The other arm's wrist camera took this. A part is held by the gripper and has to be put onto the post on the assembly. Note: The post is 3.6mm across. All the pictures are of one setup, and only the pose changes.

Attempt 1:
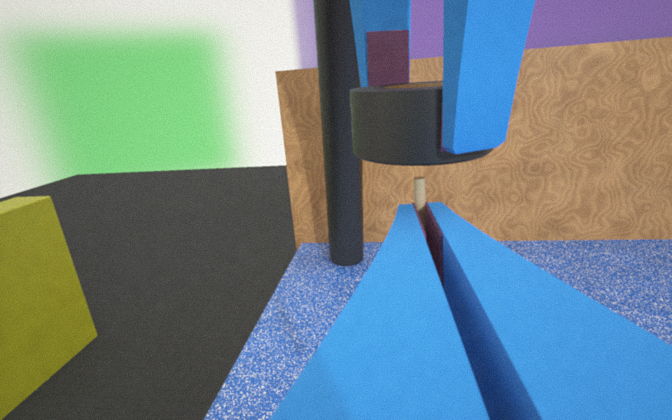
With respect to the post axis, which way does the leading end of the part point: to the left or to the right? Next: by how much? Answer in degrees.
left, 2°

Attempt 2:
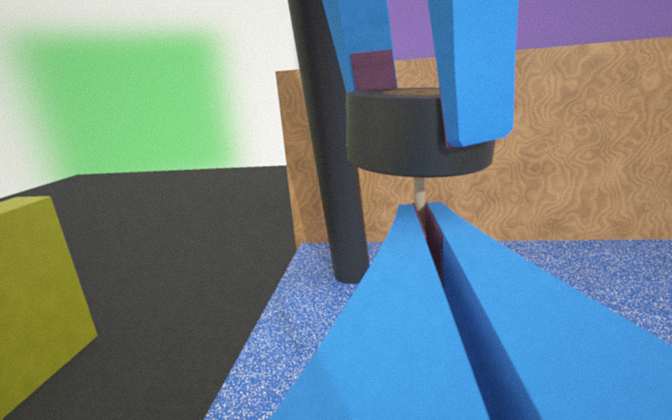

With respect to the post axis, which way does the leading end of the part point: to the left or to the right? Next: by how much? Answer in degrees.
left, 5°

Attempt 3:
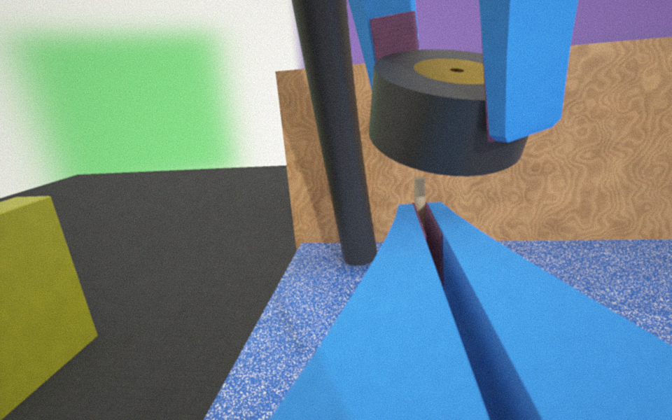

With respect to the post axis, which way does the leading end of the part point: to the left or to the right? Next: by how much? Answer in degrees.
left, 10°

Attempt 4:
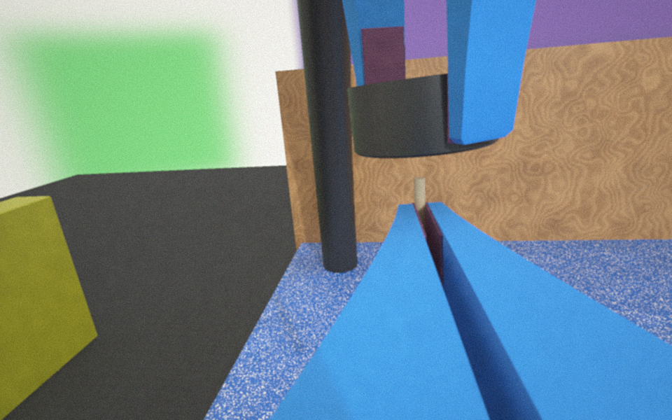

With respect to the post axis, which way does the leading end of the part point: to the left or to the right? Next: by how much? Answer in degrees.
right, 2°

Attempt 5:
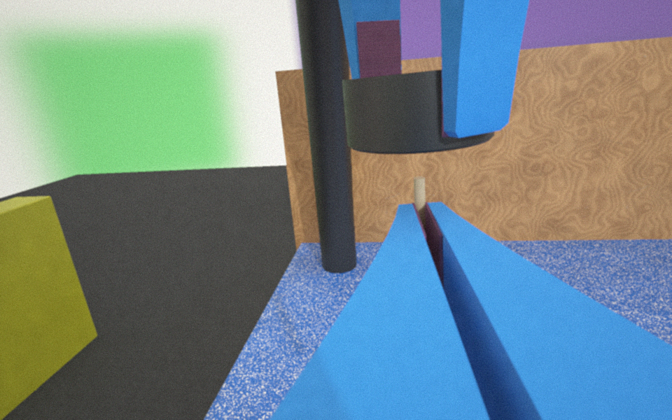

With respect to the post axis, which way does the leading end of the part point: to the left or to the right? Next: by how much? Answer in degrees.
0°

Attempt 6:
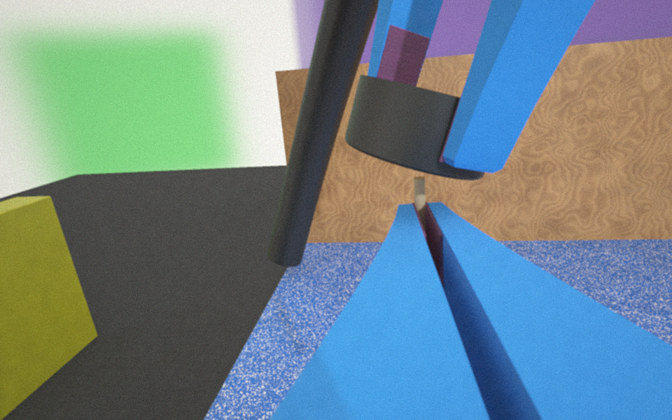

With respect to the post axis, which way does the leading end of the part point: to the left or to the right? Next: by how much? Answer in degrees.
left, 19°
